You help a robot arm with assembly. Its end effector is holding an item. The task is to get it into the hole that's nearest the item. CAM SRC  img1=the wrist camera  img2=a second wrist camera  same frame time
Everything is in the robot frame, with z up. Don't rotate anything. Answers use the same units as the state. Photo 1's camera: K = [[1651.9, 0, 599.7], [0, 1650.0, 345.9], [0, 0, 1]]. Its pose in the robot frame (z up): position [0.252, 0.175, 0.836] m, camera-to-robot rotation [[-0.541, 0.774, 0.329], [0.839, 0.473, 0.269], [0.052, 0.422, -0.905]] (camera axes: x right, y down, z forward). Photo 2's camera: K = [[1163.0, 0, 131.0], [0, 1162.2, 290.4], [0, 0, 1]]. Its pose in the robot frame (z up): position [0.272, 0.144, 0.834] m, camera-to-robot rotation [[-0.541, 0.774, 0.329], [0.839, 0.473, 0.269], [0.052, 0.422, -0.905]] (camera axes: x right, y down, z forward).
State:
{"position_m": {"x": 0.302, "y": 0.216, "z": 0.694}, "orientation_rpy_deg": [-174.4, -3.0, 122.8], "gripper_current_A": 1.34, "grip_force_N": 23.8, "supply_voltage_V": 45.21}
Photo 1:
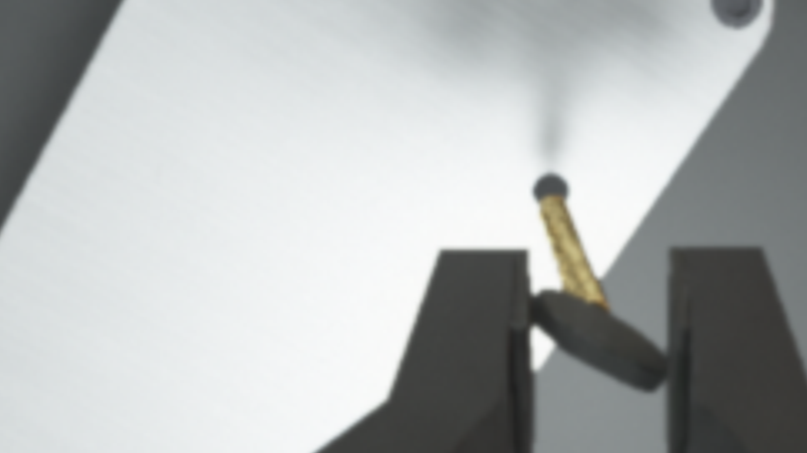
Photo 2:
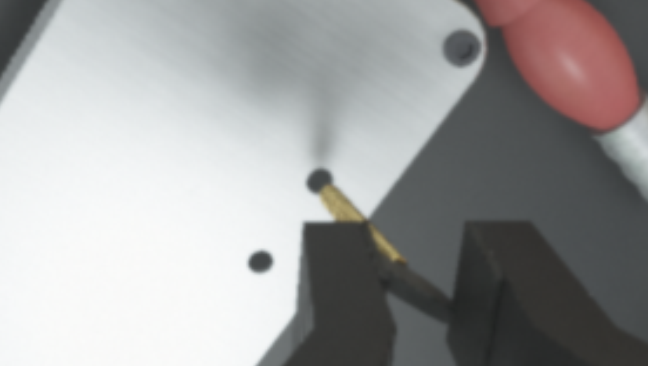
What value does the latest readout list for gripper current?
1.34 A
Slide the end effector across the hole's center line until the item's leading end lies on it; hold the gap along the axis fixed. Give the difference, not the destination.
{"x": 0.000, "y": 0.000, "z": 0.000}
